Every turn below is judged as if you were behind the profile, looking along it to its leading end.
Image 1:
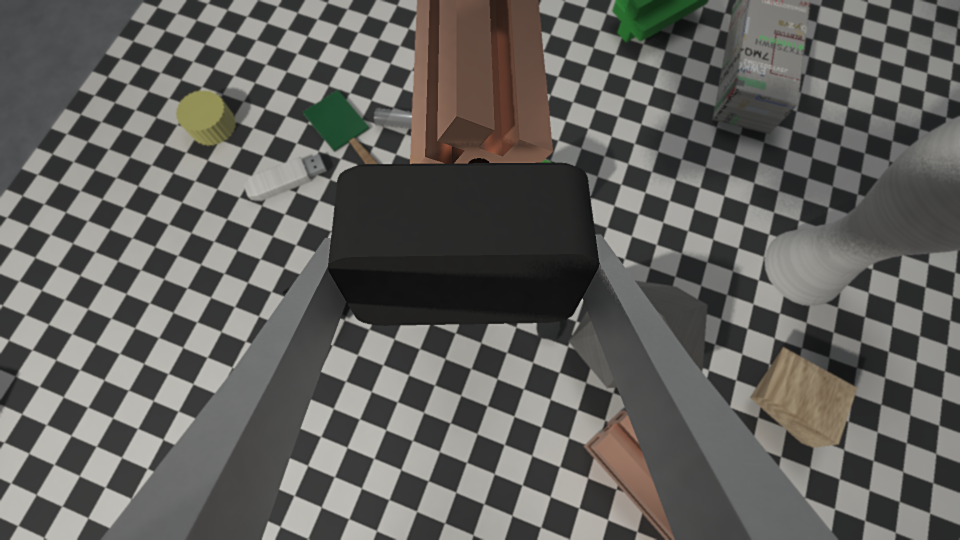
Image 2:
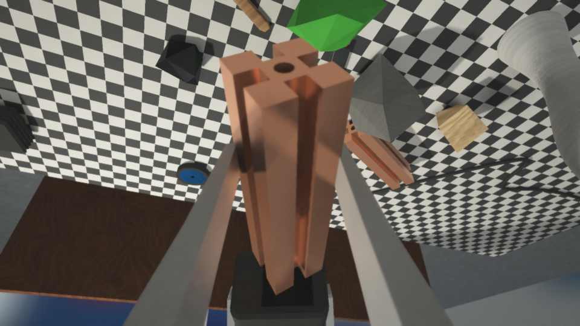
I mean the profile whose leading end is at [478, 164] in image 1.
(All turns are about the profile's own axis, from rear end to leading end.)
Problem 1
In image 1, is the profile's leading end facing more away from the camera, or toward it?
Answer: Toward
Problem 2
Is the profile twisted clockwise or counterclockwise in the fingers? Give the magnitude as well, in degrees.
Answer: Counterclockwise, 29 degrees
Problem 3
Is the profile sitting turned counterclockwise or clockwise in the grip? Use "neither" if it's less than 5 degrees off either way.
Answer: Counterclockwise
